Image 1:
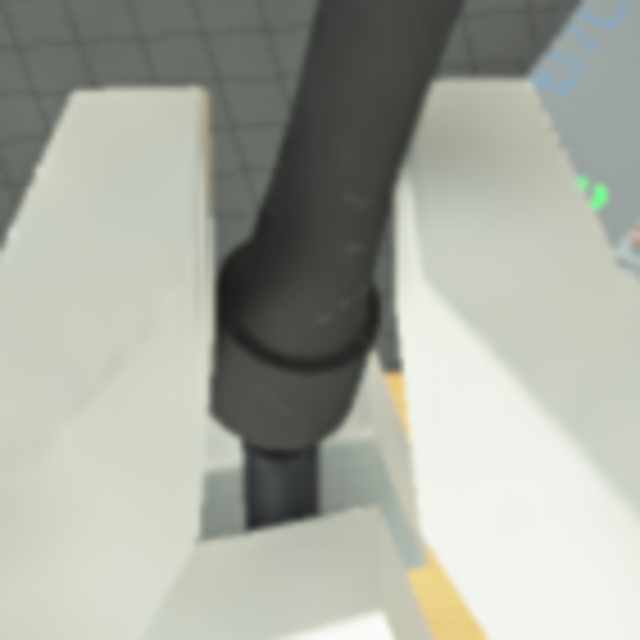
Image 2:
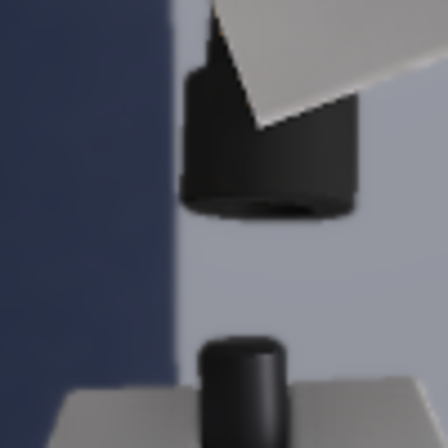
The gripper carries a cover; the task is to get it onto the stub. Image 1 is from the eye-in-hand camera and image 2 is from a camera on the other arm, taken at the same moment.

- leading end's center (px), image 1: (274, 378)
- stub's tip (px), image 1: (280, 434)
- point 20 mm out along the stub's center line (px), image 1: (274, 225)
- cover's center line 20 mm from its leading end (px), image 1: (335, 175)
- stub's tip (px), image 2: (241, 340)
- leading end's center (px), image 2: (268, 210)
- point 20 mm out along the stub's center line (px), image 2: (230, 16)
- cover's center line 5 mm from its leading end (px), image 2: (270, 130)
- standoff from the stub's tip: 7.9 mm
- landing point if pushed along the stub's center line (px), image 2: (272, 339)
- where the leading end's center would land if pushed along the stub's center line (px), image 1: (277, 458)

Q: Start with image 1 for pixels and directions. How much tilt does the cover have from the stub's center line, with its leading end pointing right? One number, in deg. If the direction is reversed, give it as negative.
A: -12

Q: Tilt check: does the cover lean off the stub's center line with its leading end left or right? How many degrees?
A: left, 12 degrees

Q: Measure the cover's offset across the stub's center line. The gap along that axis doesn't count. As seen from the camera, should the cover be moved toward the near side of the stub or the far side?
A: far

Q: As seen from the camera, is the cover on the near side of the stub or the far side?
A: near

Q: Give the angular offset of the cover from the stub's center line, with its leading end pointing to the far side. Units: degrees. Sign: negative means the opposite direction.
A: 4

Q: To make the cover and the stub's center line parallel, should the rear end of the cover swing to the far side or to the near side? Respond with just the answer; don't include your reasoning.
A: far side

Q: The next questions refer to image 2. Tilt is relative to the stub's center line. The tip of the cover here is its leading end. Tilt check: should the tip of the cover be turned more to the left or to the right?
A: right

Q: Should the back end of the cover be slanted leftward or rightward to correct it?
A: It should be slanted leftward.

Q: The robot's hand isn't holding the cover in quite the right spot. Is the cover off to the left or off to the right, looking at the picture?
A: It's off to the right.
